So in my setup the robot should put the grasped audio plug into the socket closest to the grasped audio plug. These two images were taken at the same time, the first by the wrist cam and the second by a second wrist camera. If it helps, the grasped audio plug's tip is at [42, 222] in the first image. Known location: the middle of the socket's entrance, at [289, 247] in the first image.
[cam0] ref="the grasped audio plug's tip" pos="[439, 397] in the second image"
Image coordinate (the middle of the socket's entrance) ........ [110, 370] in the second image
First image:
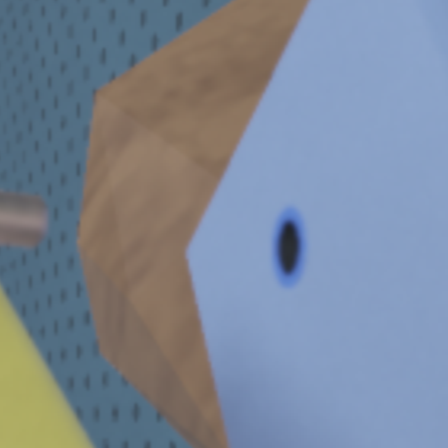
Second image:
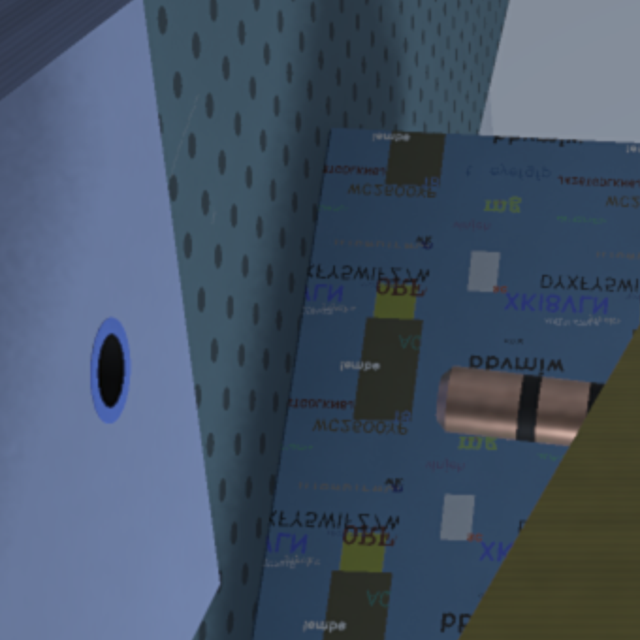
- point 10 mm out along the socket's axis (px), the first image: [141, 241]
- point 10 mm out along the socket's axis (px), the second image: [306, 379]
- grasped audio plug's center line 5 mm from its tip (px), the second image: [535, 409]
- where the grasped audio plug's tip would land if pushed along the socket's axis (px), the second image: [116, 383]
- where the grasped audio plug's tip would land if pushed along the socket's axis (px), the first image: [292, 233]

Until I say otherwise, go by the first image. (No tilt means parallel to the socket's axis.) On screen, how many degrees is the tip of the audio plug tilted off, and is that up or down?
4°, down

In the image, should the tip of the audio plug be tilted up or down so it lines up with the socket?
up

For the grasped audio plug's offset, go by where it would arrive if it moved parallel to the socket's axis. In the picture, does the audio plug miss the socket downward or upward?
It misses upward in the picture.

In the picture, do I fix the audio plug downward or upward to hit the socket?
Fix it downward in the picture.

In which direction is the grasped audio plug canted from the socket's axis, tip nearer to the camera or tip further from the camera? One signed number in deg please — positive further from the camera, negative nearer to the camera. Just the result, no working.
+4

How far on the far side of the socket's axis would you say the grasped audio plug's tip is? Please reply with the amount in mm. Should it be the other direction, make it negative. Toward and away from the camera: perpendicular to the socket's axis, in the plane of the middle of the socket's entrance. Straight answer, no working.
-0.5

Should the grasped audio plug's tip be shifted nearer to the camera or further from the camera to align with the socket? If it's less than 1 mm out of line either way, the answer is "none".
none

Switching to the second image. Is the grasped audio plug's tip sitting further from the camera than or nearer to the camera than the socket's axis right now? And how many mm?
0.9 mm further
